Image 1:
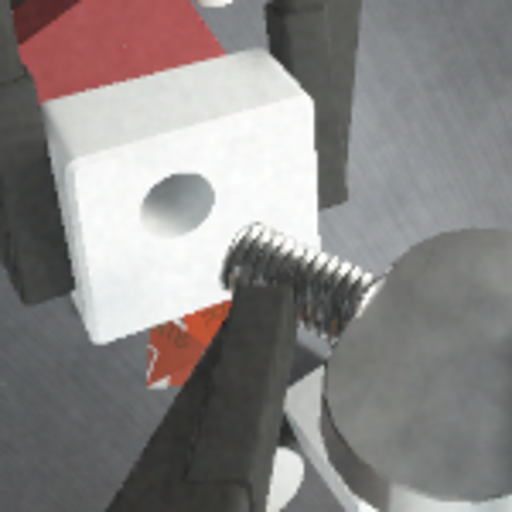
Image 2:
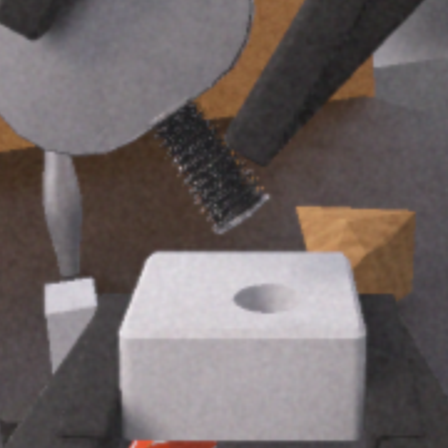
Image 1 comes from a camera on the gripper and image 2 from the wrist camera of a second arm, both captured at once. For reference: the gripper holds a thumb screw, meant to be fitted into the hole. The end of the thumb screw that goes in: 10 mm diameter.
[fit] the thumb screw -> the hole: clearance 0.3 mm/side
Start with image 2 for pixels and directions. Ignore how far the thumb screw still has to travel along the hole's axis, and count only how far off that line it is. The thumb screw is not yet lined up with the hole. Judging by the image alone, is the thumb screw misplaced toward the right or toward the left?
Toward the left

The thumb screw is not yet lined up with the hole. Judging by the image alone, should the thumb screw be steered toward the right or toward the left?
Toward the right

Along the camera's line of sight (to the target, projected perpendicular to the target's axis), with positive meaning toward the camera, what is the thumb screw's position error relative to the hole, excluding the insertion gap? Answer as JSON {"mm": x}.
{"mm": -1}

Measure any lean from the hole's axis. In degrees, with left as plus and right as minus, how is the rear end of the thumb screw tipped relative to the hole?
+34°

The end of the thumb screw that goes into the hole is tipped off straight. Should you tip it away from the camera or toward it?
away

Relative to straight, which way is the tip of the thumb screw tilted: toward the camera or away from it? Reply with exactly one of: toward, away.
toward
